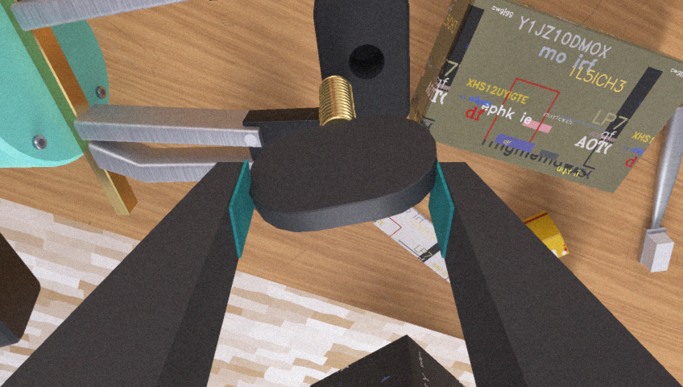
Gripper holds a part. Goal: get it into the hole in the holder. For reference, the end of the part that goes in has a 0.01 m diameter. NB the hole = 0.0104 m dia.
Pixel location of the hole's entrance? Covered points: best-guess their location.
[366, 62]
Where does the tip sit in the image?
[335, 90]
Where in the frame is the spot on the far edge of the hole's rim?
[367, 79]
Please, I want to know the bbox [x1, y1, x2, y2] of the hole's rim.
[348, 44, 384, 79]
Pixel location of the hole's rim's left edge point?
[348, 64]
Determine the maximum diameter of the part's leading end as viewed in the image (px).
32
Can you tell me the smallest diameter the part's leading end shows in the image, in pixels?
29
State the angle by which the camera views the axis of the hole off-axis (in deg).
22
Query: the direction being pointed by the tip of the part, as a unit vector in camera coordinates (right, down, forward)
[-0.05, -0.67, 0.74]
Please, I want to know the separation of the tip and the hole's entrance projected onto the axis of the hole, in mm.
3
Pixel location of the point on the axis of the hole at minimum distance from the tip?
[367, 65]
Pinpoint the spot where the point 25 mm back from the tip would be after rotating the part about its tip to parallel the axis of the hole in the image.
[336, 132]
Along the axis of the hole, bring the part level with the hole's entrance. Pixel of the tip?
[335, 86]
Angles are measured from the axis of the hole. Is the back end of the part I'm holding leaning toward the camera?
No.
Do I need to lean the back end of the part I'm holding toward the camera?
Yes.
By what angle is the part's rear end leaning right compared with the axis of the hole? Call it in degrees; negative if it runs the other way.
1
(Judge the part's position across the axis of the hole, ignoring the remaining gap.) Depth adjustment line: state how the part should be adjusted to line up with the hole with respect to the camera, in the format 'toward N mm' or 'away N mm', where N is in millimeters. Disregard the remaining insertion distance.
toward 6 mm
